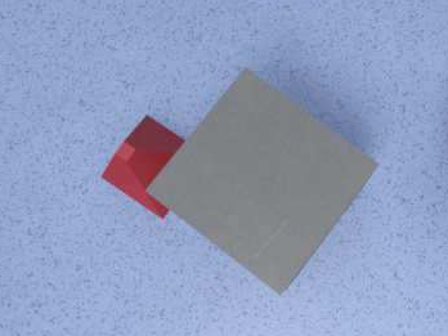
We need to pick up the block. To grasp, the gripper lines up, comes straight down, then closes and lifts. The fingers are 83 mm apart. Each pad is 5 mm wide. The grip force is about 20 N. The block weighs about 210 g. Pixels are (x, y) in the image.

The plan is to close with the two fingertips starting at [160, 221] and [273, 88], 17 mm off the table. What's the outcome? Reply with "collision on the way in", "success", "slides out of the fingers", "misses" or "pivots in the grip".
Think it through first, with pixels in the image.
Way in: clear.
The fingers overlap it by 43 mm from their tips.
They meet a corner or a slope.
That's too steep for friction to hold.
Answer: slides out of the fingers
